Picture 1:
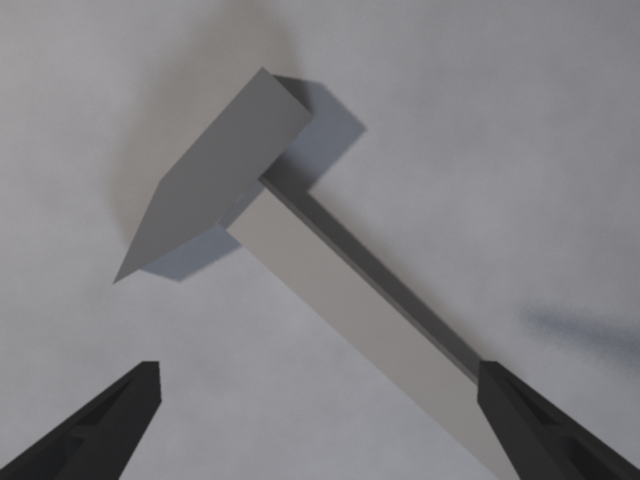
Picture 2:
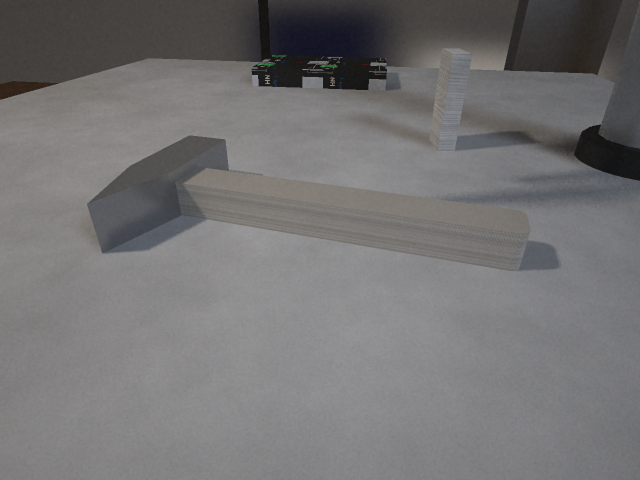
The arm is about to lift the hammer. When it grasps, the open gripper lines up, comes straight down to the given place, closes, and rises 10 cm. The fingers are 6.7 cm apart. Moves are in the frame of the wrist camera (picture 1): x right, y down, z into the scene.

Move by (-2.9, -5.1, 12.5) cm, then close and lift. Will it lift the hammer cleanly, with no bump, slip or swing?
No

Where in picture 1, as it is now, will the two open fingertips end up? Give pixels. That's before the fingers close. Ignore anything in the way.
(178, 192) and (329, 192)
